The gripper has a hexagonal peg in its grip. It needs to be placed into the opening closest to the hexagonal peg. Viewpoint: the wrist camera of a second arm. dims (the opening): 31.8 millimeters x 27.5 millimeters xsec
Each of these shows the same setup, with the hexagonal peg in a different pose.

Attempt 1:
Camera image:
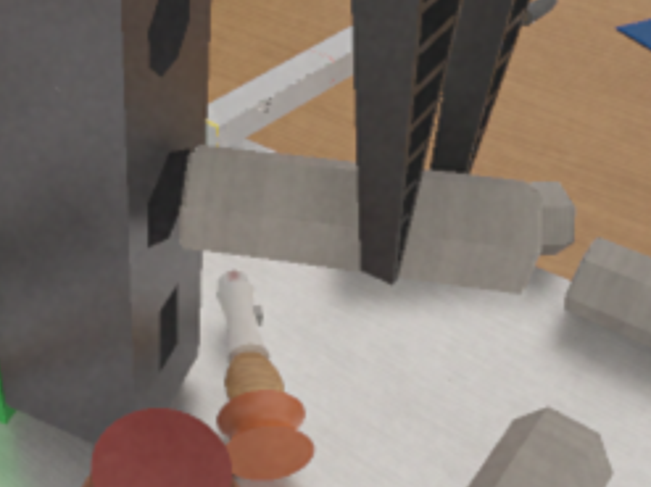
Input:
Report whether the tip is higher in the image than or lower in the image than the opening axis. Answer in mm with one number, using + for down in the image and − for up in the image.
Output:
-2.1
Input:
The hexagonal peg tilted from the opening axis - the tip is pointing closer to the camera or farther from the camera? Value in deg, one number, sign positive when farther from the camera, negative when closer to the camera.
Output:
-12.5

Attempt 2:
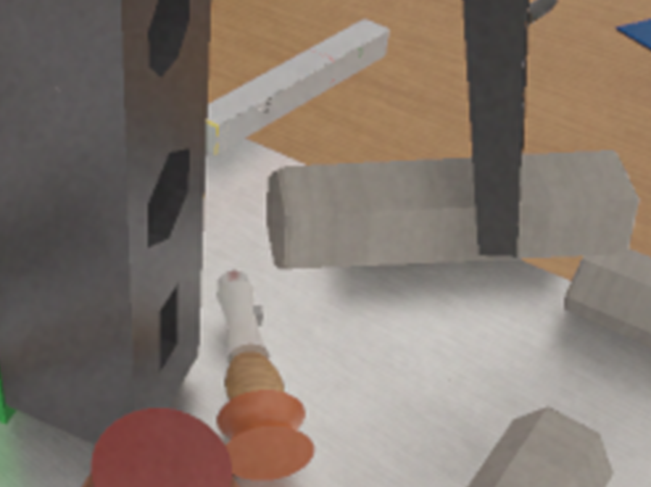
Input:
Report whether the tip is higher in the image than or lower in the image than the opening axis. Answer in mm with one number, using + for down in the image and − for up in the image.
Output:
-2.5
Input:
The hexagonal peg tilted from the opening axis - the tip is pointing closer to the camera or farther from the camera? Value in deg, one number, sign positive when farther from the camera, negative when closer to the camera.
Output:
-23.5

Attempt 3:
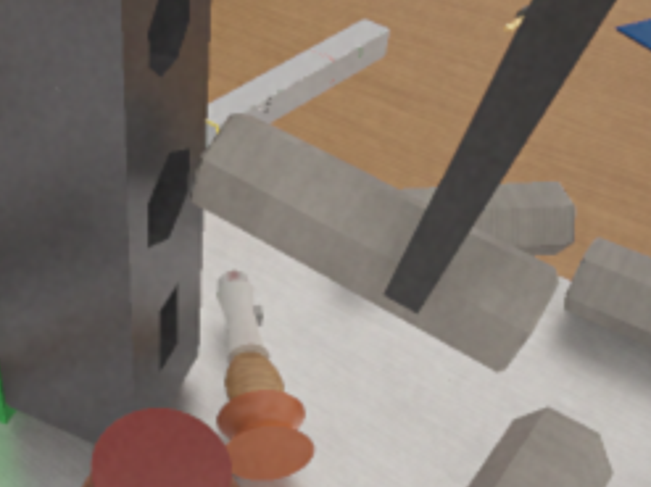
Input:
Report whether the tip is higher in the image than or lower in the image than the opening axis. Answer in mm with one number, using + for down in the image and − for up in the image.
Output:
-14.9
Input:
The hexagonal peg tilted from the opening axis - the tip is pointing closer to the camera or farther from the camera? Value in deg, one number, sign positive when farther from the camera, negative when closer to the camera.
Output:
-2.2
